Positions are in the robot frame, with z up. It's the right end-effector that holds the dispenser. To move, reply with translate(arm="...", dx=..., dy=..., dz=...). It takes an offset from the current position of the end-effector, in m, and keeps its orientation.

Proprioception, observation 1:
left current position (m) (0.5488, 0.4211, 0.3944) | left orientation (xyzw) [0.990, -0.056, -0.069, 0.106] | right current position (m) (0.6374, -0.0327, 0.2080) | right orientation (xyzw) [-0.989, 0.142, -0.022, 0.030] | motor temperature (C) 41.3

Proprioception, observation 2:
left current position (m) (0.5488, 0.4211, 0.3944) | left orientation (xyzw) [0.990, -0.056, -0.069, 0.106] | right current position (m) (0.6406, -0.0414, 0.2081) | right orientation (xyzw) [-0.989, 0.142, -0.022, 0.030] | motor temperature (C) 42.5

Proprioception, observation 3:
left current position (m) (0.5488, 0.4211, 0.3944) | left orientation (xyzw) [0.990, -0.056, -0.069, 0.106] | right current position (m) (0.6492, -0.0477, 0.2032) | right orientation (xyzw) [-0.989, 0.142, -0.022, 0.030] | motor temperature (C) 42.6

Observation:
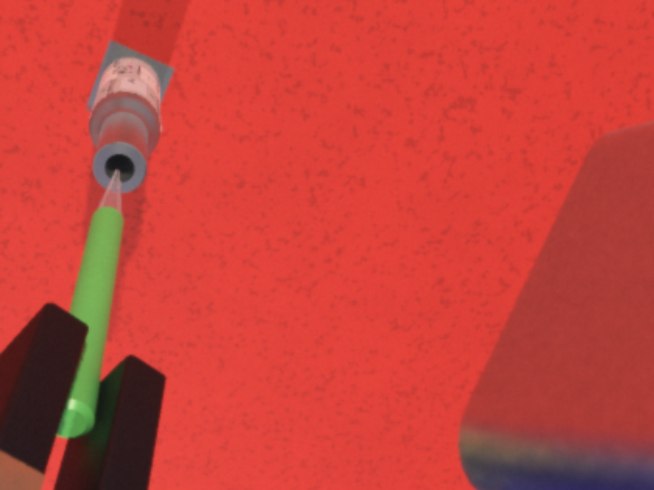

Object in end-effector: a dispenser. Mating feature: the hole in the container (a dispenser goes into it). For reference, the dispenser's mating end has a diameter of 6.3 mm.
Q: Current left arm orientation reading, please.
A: [0.990, -0.056, -0.069, 0.106]
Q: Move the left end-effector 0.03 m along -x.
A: translate(arm="left", dx=-0.0300, dy=0.0000, dz=0.0000)
